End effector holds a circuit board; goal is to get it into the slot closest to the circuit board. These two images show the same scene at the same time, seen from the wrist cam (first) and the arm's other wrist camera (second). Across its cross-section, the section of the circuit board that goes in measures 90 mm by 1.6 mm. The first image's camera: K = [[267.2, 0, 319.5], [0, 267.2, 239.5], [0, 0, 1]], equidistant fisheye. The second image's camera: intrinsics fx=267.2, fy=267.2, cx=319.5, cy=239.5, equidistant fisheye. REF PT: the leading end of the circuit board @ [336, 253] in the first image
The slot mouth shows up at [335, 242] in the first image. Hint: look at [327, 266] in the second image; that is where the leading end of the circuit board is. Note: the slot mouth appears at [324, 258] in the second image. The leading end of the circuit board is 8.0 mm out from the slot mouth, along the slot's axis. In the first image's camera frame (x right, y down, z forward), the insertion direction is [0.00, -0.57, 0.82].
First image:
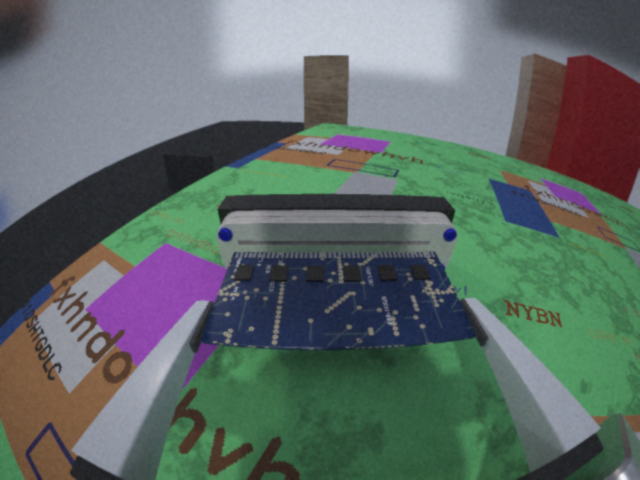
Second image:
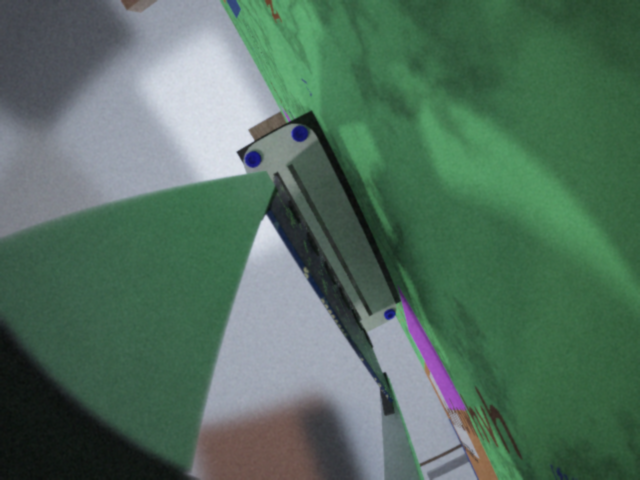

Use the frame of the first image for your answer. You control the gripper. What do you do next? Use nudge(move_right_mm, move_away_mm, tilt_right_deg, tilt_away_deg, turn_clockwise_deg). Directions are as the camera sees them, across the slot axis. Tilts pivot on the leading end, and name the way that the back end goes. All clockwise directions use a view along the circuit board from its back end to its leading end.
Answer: nudge(0.0, 0.1, 0, 0, 0)
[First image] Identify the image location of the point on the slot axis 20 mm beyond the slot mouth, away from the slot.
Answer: [338, 272]
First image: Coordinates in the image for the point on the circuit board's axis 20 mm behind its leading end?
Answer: [339, 286]
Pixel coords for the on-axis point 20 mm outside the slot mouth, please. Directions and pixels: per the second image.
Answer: [331, 280]
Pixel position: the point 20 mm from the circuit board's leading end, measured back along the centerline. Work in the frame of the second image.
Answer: [335, 292]
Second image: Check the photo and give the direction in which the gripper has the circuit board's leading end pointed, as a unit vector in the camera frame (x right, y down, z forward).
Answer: [-0.13, -0.39, 0.91]
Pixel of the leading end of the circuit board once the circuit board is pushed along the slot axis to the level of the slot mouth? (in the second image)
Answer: [324, 258]
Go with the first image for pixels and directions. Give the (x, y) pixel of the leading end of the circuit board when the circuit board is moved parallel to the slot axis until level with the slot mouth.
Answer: [335, 242]
